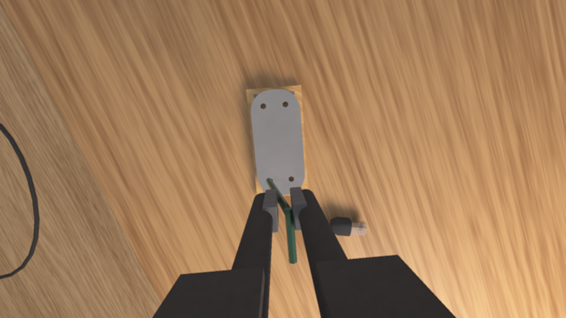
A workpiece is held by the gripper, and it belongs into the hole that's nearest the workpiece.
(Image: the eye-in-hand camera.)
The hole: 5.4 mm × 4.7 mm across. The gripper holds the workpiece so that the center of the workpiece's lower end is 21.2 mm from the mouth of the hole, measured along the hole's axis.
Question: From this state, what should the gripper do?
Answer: Swing the workpiece's back end 10° left, pivoting on its tip. Shift the workpiece 0.0006 m right and 0.0057 m down in the image. Then push it straight in.
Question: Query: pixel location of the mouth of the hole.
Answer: (270, 180)
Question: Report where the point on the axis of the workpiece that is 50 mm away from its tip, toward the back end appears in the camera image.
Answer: (280, 199)
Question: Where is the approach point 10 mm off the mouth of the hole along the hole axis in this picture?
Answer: (269, 183)
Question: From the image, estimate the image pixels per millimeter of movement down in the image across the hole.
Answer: 1.1
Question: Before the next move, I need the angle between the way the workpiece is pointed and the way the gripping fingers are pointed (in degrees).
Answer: 10°
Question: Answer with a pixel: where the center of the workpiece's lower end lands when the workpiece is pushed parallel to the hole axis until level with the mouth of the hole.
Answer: (269, 174)
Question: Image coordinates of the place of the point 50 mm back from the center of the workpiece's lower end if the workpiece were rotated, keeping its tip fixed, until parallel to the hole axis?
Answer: (265, 200)
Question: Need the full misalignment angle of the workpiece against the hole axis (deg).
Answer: 10°
